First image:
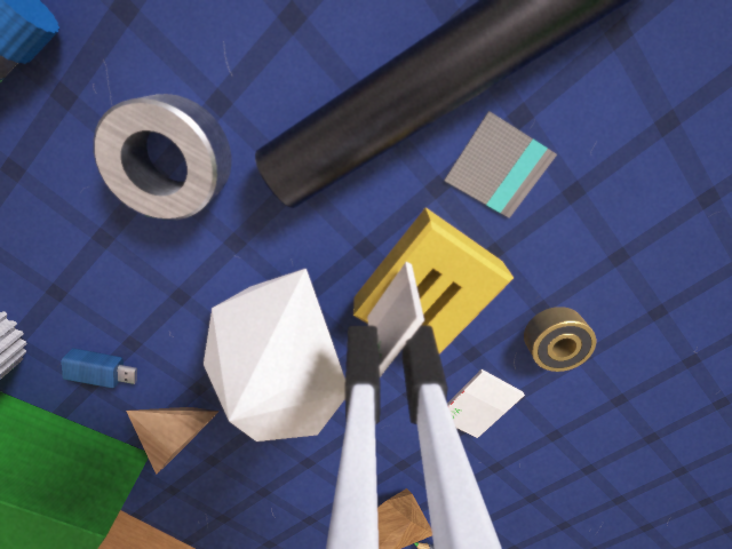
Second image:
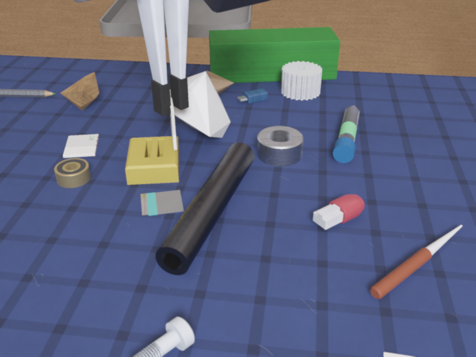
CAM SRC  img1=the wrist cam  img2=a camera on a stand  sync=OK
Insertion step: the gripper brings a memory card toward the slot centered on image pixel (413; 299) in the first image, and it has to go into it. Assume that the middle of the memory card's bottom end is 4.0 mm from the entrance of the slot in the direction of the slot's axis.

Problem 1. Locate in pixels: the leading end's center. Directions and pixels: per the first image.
(388, 291)

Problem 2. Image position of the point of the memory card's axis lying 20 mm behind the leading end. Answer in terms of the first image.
(392, 325)

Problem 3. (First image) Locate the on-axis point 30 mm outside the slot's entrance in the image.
(425, 354)

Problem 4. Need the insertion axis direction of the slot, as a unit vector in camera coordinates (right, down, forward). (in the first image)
[-0.01, -0.47, 0.88]

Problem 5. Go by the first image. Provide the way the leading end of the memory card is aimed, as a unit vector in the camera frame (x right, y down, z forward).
[-0.01, -0.47, 0.88]

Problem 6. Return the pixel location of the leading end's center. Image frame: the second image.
(174, 141)

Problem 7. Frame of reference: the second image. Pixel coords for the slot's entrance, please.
(160, 147)

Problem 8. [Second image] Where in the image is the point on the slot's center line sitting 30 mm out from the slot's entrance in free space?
(156, 111)

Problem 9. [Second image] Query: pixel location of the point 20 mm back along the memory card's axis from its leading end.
(172, 117)

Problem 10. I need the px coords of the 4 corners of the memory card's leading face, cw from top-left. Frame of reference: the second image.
(171, 134), (174, 134), (176, 149), (174, 150)

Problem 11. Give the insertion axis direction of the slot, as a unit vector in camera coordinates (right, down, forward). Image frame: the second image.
[0.00, 0.83, 0.55]

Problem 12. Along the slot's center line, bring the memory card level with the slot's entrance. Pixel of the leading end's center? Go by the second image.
(174, 146)

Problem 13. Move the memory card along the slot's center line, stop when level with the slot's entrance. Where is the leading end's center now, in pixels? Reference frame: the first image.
(388, 285)

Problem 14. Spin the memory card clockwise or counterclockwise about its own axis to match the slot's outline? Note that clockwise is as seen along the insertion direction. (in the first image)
clockwise

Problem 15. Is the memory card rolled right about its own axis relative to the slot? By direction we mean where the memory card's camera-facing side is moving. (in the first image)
no

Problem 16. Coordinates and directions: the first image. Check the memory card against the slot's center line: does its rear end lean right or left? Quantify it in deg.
0°

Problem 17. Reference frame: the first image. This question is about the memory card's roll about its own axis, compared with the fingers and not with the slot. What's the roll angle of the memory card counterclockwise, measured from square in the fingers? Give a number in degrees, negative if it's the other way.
-30

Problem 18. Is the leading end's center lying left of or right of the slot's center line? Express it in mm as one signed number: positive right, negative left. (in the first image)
-7.9

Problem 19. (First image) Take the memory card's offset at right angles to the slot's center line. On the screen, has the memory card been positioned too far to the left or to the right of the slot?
It has been positioned too far to the left.

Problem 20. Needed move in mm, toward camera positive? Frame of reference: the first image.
-7.0 mm

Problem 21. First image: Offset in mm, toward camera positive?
7.0 mm

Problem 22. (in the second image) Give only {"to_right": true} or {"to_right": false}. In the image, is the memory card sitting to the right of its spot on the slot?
{"to_right": true}
